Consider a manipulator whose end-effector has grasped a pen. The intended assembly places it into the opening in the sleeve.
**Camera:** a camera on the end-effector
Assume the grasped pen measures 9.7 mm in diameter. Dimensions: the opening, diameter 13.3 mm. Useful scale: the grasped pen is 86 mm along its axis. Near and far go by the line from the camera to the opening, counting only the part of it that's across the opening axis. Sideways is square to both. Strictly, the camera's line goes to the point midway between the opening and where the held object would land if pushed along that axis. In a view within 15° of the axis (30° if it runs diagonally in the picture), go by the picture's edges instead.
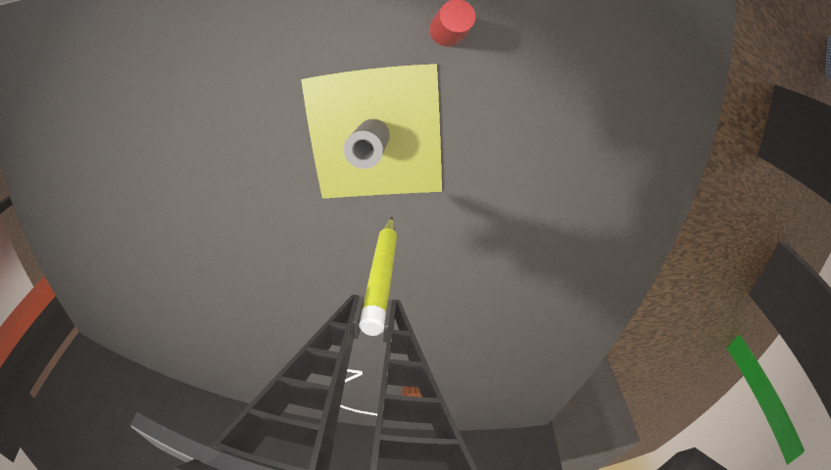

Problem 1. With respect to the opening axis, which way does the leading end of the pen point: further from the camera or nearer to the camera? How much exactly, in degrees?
0°

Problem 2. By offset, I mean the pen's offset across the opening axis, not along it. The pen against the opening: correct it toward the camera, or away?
toward the camera

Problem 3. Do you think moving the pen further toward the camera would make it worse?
No

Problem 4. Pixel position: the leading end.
(391, 217)

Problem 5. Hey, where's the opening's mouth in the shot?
(363, 150)

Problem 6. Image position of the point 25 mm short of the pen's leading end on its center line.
(387, 239)

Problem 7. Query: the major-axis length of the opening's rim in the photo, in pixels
21

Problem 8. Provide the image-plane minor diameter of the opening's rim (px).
20

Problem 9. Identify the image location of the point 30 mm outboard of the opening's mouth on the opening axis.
(353, 165)

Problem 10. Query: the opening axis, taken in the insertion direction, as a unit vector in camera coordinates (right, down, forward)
[0.02, -0.53, 0.85]

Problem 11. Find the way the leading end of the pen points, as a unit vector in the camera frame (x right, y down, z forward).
[0.02, -0.53, 0.85]

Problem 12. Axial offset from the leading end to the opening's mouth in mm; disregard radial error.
23.6 mm

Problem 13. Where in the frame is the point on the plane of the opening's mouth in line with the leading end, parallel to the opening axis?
(395, 200)
